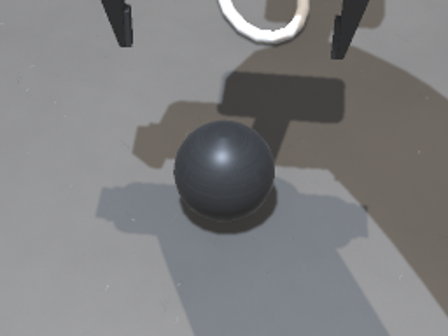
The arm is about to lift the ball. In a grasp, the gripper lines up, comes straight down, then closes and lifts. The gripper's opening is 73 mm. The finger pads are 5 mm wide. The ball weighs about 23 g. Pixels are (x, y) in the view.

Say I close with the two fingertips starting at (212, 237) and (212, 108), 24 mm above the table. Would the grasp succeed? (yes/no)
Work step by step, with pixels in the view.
Way in: clear.
The fingers overlap it by 18 mm from their tips.
Width at the pads: 39 mm
Once gripped, the pads press on it about 15° from head-on.
Weight: about 23 g
Center of mass: (224, 170), 5 mm horizontally from the middle of where it's gripped
The pads can hold that.
Answer: yes
